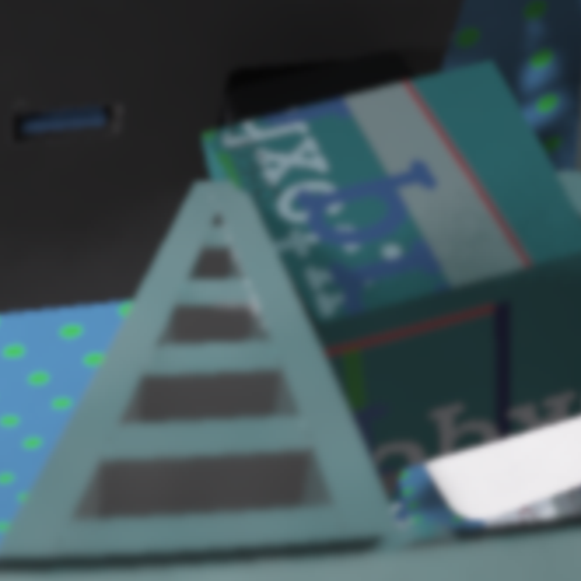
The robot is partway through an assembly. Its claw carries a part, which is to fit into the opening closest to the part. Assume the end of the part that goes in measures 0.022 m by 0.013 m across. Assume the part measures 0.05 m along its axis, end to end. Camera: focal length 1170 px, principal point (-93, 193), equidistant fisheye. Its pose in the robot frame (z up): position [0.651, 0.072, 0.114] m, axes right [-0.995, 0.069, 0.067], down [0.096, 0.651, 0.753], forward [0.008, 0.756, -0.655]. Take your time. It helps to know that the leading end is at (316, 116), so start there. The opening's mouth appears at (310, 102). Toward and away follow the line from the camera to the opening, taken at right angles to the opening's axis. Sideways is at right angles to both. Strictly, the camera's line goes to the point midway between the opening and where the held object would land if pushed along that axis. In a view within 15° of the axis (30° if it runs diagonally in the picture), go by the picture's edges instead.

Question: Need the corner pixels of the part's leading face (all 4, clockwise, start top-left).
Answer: (222, 91), (391, 48), (403, 141), (241, 182)
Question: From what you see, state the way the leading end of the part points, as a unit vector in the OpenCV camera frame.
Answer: [0.05, -0.47, 0.88]
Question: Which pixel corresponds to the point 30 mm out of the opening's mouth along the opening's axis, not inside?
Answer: (389, 306)
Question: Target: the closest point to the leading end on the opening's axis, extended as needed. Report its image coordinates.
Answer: (315, 116)
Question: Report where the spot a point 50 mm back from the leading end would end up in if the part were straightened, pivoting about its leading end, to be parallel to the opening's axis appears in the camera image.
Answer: (455, 497)
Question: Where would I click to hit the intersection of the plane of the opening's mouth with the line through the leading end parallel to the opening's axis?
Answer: (310, 102)
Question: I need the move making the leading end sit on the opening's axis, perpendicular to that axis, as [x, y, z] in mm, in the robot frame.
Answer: [0.0, 0.0, 0.0]
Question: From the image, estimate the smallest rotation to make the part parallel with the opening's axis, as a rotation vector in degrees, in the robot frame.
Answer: [-21, -5, 0]
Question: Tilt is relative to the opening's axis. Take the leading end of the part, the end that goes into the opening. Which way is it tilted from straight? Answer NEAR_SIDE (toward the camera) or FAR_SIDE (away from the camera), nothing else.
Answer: FAR_SIDE
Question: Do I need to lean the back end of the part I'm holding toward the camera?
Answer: No.
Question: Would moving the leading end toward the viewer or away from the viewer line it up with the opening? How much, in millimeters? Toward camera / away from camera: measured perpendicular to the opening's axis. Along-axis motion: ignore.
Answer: 0.0 mm
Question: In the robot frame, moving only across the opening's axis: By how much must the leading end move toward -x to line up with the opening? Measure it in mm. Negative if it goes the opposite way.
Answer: 0.0
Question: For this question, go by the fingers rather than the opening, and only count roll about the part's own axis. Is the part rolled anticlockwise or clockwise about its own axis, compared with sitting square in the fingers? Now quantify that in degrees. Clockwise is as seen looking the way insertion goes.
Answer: anticlockwise, 13.9°
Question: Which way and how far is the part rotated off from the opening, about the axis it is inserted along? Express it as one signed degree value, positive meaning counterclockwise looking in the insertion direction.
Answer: +13.3°
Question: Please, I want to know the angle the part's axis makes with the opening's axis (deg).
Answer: 21.9°
